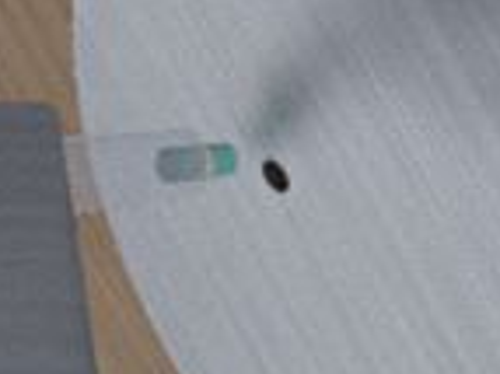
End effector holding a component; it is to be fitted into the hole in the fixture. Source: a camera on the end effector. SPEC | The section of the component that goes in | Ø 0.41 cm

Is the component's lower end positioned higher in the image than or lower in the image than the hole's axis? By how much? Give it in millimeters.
4.6 mm higher
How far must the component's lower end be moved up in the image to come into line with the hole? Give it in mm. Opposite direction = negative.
-4.6
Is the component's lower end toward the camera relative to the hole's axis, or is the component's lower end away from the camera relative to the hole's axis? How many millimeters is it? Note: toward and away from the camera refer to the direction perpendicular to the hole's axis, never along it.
2.6 mm away
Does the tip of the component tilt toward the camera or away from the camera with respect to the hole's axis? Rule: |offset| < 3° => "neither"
away
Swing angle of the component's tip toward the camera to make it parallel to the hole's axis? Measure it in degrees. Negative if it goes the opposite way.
11
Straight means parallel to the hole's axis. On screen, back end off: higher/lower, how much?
Higher, 19°
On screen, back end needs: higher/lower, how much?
Lower, 19°
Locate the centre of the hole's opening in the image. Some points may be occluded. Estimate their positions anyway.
(275, 176)
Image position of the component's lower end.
(227, 159)
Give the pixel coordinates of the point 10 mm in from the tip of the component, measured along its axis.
(159, 166)
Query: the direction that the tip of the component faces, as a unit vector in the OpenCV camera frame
[0.84, -0.09, 0.53]
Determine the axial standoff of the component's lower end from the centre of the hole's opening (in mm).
2.7
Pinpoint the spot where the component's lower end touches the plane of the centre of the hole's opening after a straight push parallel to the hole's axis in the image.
(244, 149)
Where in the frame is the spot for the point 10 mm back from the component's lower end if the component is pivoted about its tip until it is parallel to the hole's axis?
(163, 197)
